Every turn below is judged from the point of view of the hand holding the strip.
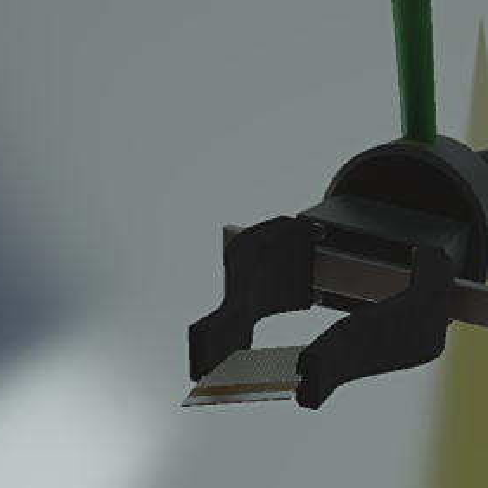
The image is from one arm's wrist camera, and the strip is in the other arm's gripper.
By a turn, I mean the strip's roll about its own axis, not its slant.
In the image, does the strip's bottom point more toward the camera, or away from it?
toward

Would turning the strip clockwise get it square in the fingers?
no
